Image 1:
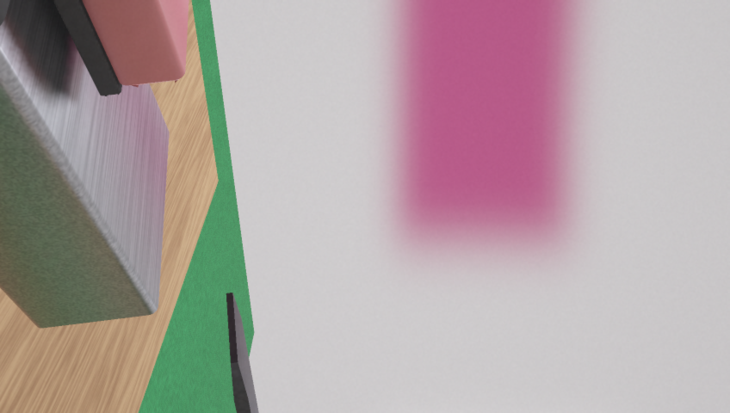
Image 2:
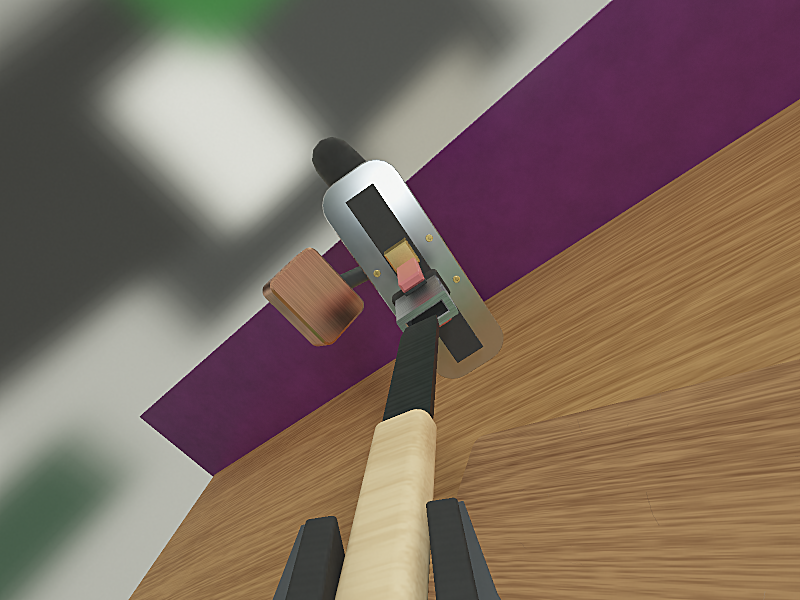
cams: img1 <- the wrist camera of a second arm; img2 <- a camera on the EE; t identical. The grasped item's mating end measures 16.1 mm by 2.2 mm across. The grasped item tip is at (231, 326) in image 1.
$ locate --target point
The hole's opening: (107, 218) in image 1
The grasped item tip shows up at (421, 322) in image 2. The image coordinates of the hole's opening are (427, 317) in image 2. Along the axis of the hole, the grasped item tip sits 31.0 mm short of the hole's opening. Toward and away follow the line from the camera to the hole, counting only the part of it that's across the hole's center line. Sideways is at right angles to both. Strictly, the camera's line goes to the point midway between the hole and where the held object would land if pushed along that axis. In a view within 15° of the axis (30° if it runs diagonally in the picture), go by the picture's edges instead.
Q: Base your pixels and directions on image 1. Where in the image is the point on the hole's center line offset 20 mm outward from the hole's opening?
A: (155, 297)

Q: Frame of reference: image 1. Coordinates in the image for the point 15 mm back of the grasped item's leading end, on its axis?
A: (242, 382)

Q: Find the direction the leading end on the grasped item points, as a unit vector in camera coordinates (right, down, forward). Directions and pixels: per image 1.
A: [-0.01, -0.75, -0.67]

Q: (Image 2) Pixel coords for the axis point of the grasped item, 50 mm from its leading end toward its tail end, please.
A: (410, 397)

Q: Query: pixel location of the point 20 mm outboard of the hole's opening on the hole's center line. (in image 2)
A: (431, 330)

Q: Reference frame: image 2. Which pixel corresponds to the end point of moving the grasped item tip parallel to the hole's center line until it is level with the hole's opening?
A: (416, 303)

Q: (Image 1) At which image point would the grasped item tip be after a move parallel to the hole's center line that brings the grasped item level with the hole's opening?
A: (180, 213)

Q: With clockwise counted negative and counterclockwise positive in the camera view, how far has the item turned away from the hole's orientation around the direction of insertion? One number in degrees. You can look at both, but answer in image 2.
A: -4.8°

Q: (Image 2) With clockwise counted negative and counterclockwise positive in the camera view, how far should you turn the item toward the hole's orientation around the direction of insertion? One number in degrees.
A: +4.8°

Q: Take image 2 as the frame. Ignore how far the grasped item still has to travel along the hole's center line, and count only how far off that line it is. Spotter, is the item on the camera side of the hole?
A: Yes

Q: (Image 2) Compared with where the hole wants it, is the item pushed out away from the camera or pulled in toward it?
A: Pulled in

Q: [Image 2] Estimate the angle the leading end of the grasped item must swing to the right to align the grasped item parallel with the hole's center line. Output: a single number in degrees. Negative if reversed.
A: -10.3

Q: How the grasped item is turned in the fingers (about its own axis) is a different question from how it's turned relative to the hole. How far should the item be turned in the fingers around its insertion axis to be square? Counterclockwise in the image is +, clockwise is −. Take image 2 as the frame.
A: -21.1°

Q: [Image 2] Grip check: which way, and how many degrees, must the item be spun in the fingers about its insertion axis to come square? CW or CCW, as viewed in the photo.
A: CW 21.1°

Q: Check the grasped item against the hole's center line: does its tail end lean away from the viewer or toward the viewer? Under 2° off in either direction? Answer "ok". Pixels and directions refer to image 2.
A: away

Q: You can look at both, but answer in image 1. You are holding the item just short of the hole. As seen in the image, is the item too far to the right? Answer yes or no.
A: Yes
